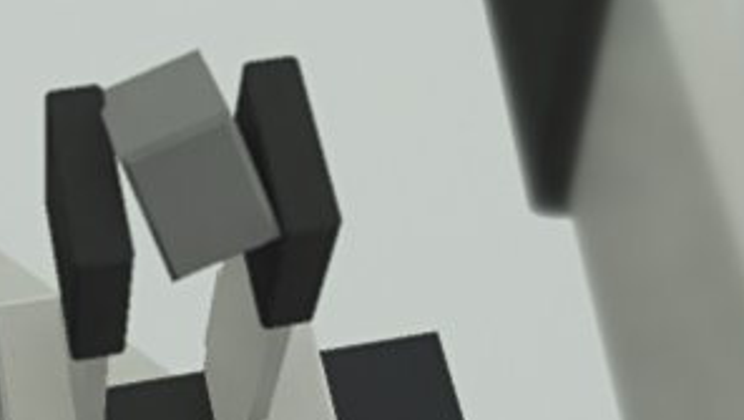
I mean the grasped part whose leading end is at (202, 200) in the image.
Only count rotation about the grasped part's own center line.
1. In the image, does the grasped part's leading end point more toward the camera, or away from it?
toward
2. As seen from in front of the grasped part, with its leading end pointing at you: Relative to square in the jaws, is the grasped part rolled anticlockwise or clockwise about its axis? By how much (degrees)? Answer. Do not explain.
16.7° anticlockwise
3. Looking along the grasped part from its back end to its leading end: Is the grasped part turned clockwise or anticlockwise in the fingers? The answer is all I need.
clockwise
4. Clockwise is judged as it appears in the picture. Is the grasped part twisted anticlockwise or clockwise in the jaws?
anticlockwise
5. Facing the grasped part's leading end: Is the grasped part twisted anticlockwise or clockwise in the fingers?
anticlockwise
